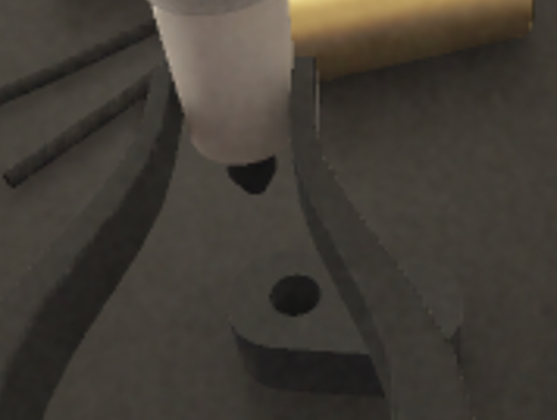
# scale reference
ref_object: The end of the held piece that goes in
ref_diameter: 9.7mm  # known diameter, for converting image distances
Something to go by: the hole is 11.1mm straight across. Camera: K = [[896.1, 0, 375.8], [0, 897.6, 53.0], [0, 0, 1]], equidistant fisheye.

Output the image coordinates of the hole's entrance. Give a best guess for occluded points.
(295, 295)
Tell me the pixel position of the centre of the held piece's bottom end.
(256, 187)
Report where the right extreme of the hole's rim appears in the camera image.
(320, 290)
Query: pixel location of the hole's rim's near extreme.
(299, 315)
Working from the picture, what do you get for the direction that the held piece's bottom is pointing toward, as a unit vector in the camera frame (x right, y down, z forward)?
[0.05, 0.79, 0.61]
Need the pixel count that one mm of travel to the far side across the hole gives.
3.7
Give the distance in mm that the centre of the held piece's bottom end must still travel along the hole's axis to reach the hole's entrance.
27.2 mm
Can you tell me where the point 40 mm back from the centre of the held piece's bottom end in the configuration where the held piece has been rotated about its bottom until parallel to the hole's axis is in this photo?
(224, 22)
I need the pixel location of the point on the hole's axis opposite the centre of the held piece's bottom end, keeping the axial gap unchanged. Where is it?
(279, 210)
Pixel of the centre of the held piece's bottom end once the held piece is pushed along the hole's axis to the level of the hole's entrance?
(273, 272)
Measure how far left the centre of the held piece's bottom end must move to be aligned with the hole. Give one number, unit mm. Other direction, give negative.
-3.6
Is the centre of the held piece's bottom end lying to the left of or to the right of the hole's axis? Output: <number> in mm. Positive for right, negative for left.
-3.6
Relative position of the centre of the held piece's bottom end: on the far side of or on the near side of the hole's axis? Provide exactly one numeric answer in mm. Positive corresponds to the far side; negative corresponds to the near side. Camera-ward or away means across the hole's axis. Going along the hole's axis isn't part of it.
7.2
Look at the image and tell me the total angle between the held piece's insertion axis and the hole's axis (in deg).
0°
